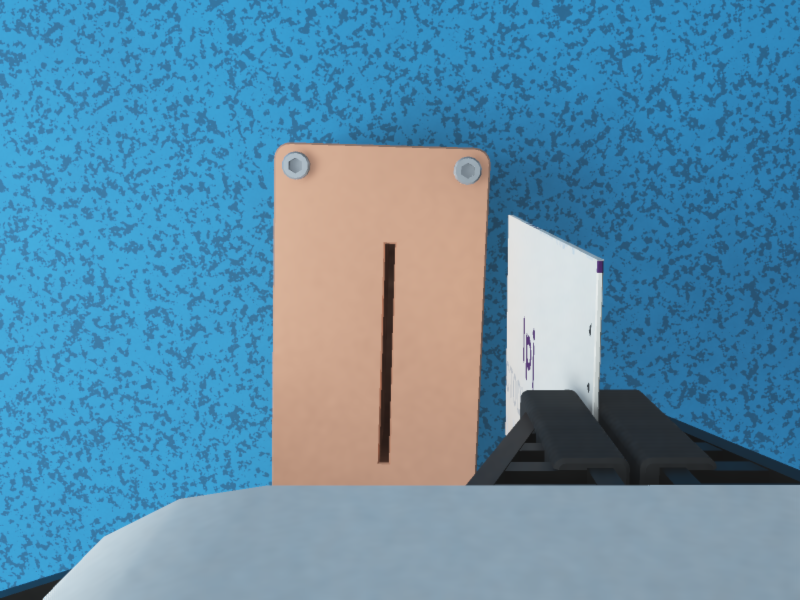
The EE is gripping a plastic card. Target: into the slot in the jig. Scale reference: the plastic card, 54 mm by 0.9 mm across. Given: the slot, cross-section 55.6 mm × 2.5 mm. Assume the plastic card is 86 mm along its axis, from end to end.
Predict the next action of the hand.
Roll the plastic card 2.2 degrees clockwise, as seen from its back end. Move the plastic card 29.5 mm left and 8.1 mm toward the bottom of the picture. Then push it straight in.
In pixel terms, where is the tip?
(508, 327)
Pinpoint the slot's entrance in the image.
(387, 355)
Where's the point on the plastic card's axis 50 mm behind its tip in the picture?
(546, 383)
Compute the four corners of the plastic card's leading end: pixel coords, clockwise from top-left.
(508, 220), (512, 220), (509, 428), (505, 428)
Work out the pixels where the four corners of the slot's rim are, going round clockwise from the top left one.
(385, 243), (395, 244), (388, 463), (379, 462)
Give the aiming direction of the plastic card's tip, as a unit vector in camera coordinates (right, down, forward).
[-0.01, -0.17, 0.99]
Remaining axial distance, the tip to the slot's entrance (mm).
Can't tell exactly from nearly end-on: about 0 to 13 mm. A side view would help.
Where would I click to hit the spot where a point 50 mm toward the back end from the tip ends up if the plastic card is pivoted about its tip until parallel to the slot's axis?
(539, 376)
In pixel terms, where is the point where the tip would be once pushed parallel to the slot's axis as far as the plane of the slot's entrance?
(506, 323)
